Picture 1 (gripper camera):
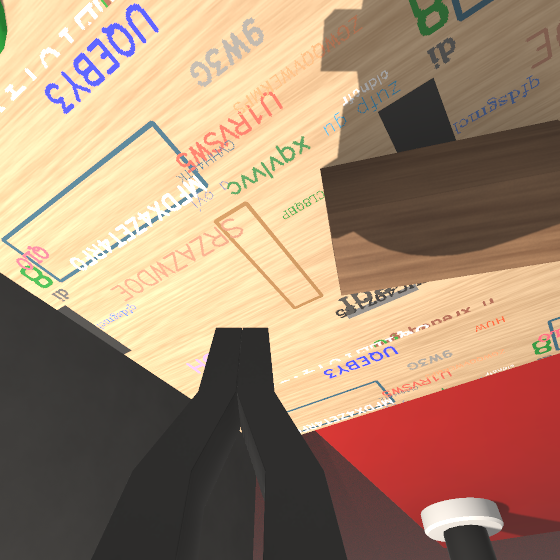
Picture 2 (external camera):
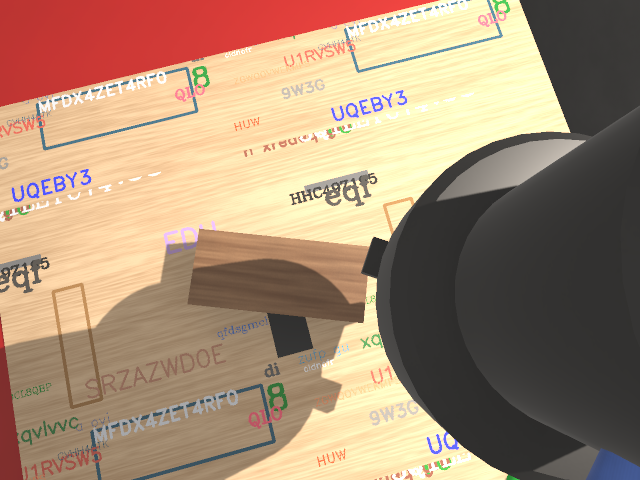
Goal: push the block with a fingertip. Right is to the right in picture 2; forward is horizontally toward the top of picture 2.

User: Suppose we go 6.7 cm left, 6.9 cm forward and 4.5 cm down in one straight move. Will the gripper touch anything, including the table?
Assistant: No
